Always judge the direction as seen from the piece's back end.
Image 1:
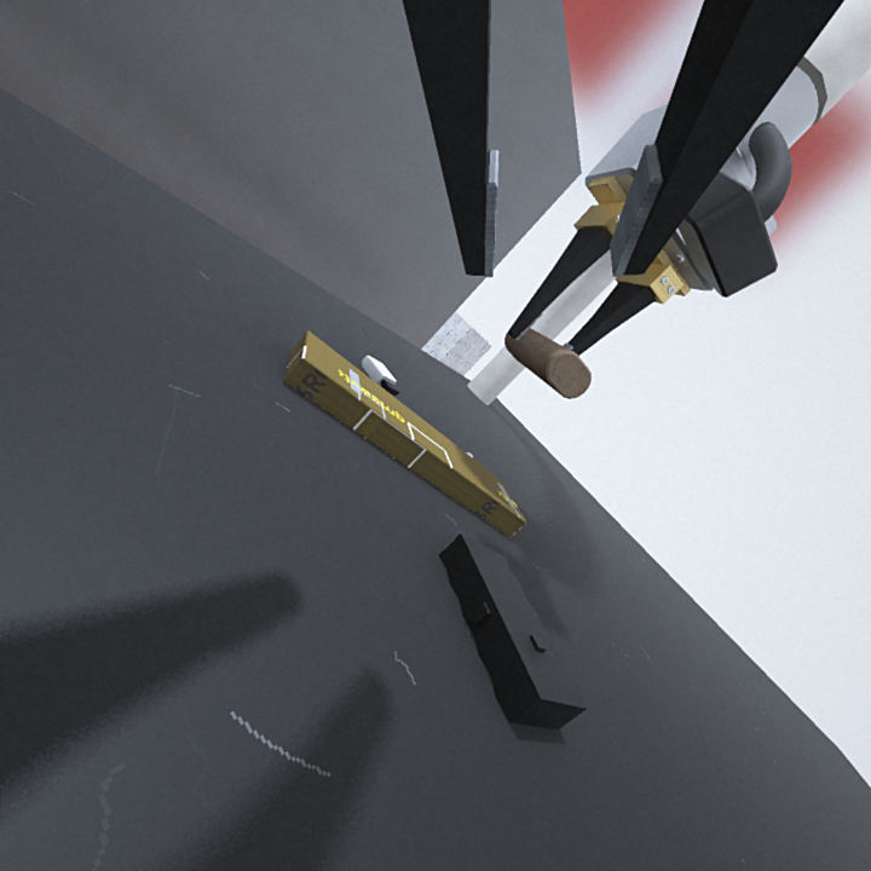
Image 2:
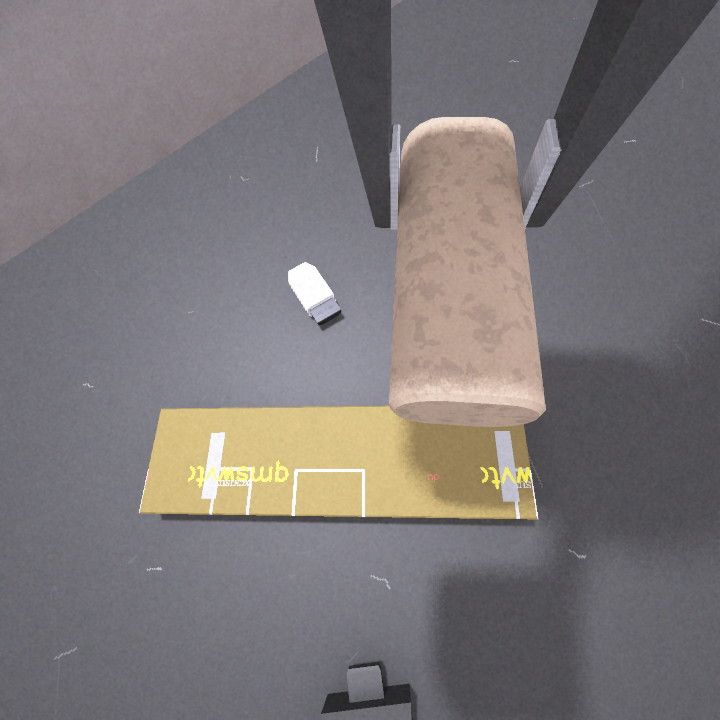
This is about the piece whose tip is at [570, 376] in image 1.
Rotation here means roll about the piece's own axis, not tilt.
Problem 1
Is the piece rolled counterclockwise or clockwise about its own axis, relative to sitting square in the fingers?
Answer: counterclockwise
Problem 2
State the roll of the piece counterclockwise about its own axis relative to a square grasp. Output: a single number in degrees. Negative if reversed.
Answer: 2
